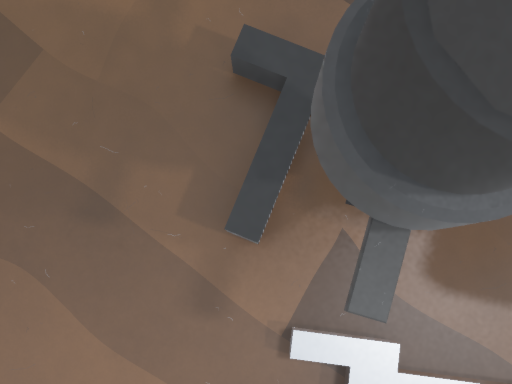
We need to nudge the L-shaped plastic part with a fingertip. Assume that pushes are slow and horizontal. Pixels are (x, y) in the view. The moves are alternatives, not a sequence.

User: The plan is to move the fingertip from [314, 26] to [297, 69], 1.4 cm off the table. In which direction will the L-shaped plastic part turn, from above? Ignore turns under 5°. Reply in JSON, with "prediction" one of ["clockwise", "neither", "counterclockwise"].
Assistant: {"prediction": "neither"}

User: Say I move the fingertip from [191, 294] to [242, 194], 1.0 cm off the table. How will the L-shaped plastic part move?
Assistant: It slides along with almost no turn.

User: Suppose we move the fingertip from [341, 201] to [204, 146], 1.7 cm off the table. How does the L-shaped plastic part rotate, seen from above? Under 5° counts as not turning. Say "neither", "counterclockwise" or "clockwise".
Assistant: clockwise
